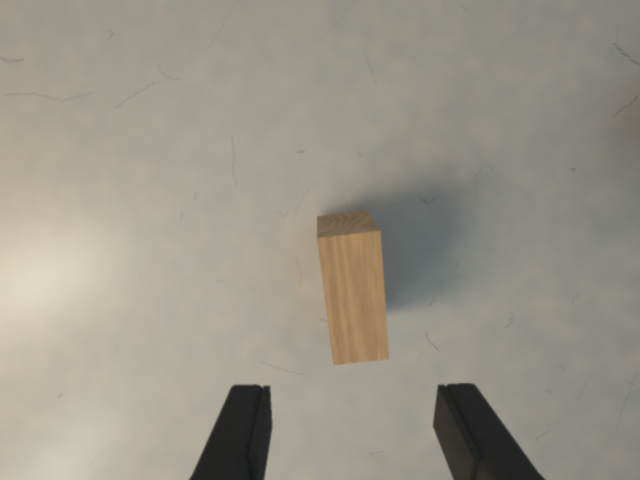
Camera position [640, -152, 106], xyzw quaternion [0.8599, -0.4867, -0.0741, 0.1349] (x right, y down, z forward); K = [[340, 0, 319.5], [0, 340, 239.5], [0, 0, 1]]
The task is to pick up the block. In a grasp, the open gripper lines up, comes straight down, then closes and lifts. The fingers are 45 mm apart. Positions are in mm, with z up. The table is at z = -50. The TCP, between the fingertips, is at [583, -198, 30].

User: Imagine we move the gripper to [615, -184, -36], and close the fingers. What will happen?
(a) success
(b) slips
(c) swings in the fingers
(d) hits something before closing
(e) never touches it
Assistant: a
